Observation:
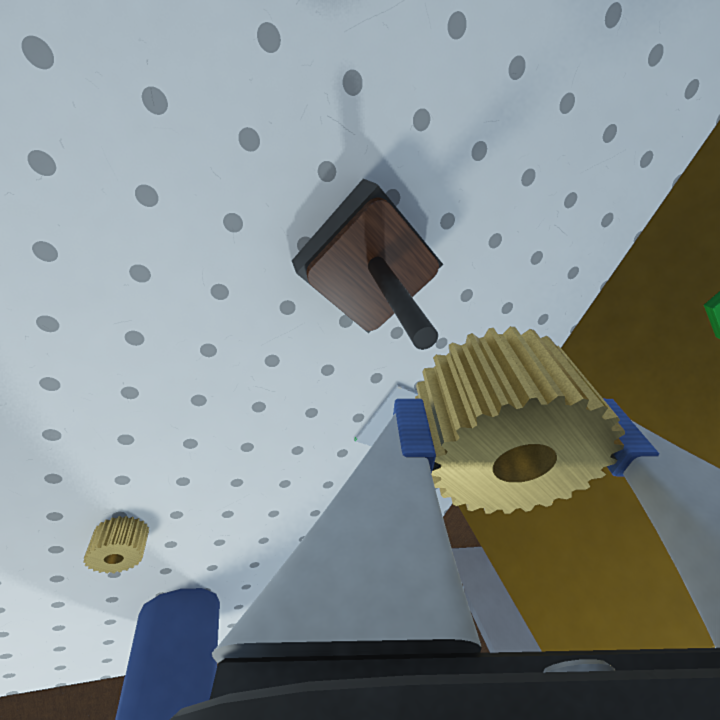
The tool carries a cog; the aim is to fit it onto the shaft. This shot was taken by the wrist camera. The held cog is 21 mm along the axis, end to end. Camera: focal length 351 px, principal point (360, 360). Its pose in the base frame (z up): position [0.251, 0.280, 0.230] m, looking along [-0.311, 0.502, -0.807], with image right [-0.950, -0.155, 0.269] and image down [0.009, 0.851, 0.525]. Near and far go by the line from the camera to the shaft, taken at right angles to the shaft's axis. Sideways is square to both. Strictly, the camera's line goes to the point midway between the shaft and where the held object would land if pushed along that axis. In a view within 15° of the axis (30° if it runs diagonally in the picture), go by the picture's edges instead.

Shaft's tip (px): (425, 338)
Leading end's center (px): (489, 389)
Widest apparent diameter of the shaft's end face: 27 px
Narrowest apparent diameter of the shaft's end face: 21 px
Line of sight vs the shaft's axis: 40 degrees
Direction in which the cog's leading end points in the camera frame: [-0.02, -0.60, 0.80]
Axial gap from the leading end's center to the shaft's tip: 39.0 mm
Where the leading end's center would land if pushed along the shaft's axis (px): (429, 312)
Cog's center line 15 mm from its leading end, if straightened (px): (525, 437)
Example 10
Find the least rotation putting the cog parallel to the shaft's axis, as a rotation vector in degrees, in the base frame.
[3, -11, 1]
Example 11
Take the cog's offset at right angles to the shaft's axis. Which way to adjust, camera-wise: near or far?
Far.
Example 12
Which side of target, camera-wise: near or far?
Near.
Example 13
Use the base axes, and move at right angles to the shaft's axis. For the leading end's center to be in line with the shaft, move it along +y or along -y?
+y
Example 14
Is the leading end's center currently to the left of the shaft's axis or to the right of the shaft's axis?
Right
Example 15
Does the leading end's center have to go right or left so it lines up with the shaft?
Left
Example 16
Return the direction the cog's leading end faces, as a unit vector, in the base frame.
[-0.23, -0.11, -0.97]
